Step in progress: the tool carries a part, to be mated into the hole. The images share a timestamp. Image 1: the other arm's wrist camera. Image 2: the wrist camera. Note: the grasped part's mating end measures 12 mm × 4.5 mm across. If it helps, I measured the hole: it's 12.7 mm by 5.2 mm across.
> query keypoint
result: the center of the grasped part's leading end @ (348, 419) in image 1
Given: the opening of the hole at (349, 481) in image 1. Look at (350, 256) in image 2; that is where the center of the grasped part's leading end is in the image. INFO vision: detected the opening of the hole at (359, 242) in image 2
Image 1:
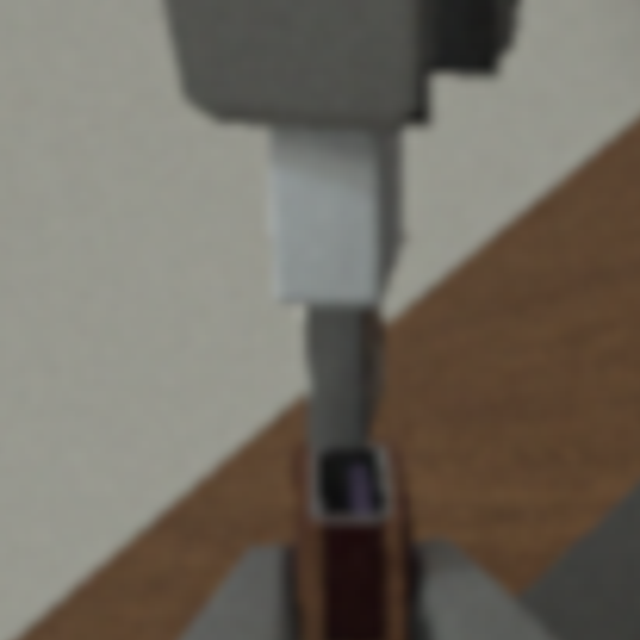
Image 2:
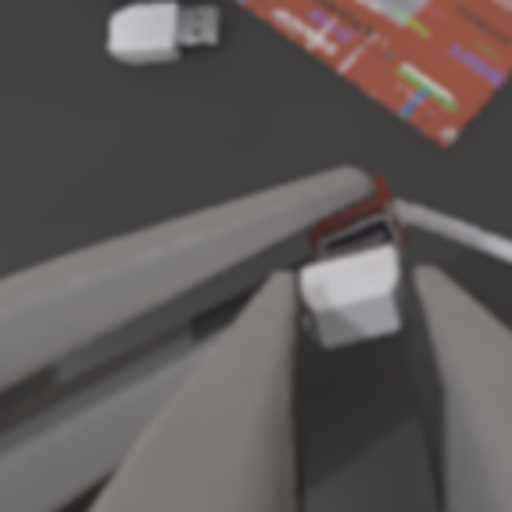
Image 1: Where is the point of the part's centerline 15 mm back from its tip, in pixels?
(342, 237)
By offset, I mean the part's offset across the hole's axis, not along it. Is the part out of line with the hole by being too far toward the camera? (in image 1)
Yes
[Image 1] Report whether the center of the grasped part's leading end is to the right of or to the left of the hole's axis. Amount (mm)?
0.0 mm
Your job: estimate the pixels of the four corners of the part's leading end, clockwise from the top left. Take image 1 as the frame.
(331, 390), (385, 391), (366, 451), (307, 449)
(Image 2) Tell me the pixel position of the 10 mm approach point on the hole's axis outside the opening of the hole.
(361, 259)
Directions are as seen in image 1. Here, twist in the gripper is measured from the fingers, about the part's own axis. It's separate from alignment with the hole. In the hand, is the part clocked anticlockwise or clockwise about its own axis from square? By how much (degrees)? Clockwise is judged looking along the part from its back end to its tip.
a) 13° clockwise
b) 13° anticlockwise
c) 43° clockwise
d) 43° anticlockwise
b
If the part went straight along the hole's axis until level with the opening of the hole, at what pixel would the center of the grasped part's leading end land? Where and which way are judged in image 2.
(349, 246)
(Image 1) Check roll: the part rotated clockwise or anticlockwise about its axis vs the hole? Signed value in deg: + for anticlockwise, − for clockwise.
-10
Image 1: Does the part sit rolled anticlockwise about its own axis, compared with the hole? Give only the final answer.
No
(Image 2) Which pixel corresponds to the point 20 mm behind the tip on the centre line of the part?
(354, 294)
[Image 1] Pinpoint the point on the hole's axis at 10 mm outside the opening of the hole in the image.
(346, 366)
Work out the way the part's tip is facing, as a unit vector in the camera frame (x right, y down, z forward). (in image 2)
[-0.02, -0.33, 0.94]
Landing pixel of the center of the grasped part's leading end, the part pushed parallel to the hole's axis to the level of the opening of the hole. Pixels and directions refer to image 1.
(350, 491)
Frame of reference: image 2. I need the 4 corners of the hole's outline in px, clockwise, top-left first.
(321, 244), (384, 215), (396, 240), (333, 269)
